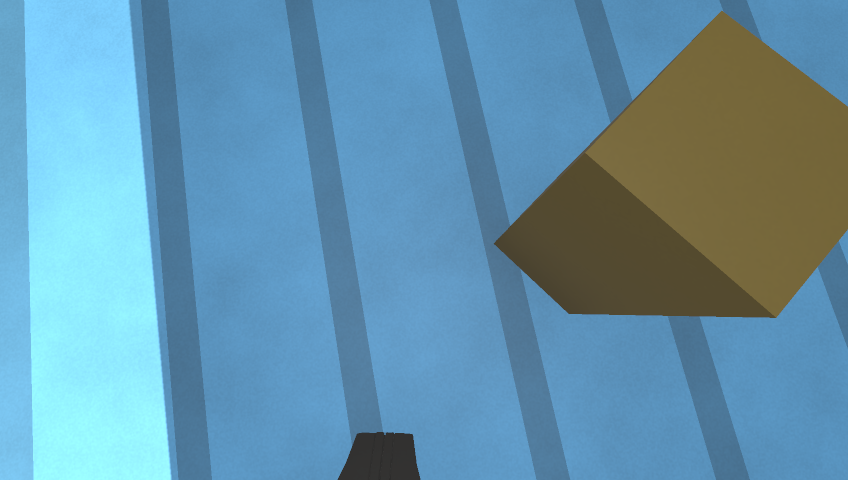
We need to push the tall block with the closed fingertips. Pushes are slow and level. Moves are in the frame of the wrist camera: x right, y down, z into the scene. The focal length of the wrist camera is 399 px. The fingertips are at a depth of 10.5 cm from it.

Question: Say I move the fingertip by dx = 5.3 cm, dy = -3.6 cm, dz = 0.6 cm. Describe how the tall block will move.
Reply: It slides, and turns counterclockwise by about 20° (seen from above).

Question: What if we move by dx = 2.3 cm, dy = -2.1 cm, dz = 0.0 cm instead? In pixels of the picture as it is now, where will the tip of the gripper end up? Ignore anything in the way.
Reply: (472, 362)

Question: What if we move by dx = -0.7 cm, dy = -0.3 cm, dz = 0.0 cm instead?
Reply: (359, 430)
